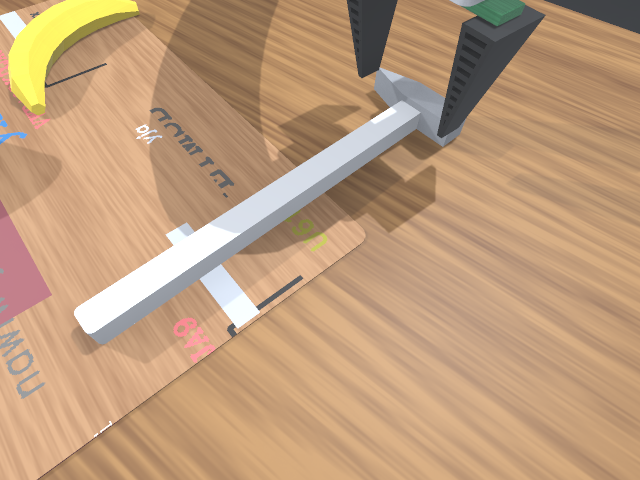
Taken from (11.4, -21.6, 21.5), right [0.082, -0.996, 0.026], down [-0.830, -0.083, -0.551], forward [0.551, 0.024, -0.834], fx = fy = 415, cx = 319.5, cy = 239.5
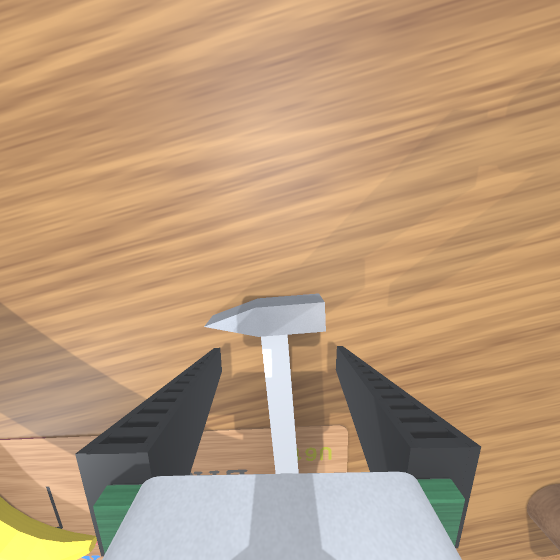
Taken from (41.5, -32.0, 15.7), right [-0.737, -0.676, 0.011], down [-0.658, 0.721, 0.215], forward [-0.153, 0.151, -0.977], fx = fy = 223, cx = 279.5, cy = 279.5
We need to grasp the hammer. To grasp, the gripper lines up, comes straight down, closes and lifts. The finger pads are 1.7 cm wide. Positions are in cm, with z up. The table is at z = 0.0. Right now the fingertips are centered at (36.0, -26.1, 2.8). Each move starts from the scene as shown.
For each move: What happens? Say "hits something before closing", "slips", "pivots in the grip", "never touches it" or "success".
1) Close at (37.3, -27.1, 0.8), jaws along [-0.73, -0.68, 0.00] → hits something before closing
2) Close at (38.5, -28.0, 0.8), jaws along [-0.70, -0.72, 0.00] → hits something before closing
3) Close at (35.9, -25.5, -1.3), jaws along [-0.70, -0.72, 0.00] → hits something before closing
